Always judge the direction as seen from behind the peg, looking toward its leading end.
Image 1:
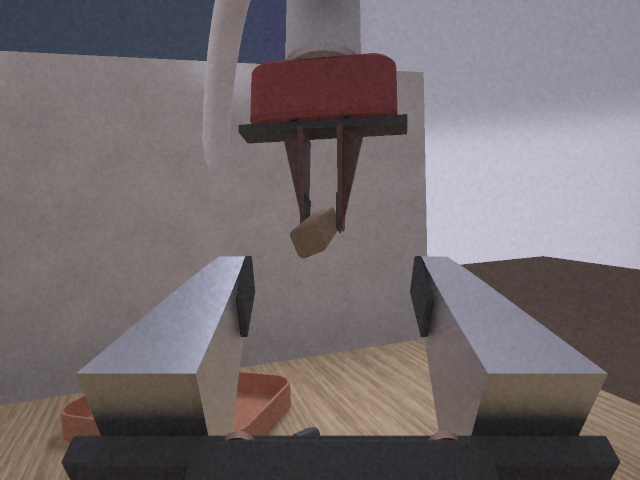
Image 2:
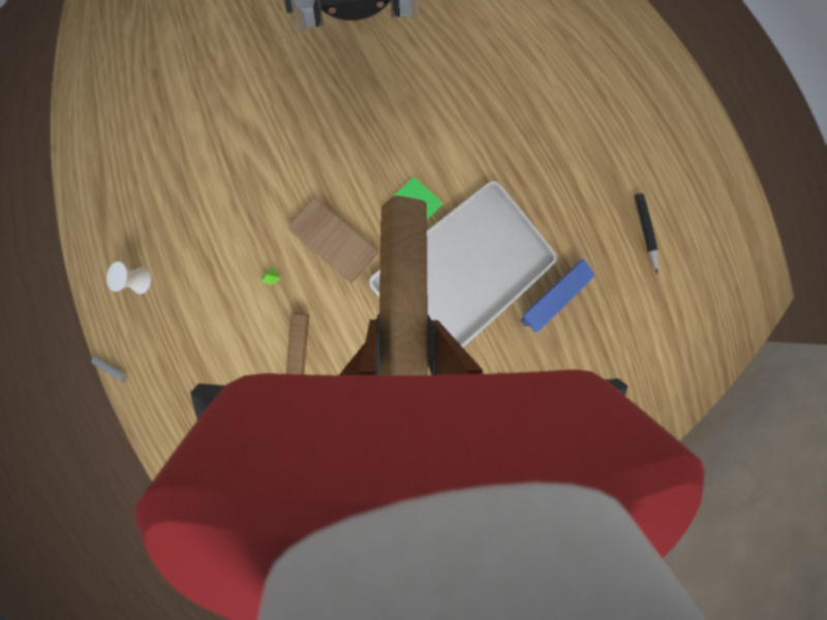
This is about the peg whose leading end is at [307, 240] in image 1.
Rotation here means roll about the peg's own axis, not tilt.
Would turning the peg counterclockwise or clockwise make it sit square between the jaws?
Counterclockwise

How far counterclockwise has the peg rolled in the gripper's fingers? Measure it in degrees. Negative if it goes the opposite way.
-20

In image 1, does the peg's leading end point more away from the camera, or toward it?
Toward
